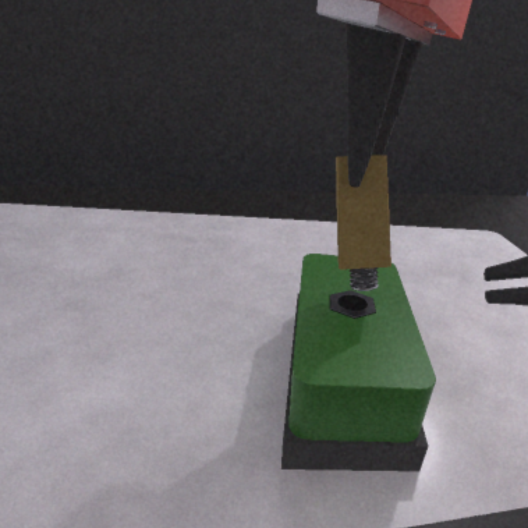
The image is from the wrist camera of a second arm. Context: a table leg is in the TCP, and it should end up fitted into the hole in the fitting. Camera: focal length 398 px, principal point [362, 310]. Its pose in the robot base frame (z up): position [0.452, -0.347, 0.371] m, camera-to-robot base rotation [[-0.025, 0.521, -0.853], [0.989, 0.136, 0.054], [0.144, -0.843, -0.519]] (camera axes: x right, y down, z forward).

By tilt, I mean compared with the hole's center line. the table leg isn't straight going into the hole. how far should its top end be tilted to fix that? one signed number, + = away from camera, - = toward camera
-11°

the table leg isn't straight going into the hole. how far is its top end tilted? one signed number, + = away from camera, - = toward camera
+11°

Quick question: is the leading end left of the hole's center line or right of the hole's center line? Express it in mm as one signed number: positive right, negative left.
5.0

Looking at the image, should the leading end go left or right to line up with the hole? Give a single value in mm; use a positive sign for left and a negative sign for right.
5.0

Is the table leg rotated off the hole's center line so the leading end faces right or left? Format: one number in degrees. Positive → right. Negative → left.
11

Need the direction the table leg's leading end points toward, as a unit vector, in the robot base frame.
[0.19, 0.18, -0.97]

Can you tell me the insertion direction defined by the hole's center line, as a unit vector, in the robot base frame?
[0.00, 0.00, -1.00]

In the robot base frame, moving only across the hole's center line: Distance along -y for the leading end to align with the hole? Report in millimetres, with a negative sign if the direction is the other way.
5.0

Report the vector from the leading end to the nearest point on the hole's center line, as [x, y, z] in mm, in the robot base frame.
[-0.1, -5.0, 0.0]

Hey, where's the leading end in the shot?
[364, 287]

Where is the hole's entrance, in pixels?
[352, 302]

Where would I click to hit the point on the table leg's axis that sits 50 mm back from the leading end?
[361, 192]

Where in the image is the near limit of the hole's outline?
[351, 310]

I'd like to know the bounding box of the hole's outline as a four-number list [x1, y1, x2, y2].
[337, 294, 367, 310]

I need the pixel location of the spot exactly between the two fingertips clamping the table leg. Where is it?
[363, 178]

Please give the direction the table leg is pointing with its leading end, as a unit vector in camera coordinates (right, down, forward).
[0.03, 0.94, 0.35]

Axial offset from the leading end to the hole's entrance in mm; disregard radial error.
10.9 mm

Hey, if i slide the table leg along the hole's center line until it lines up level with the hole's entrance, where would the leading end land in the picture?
[361, 303]
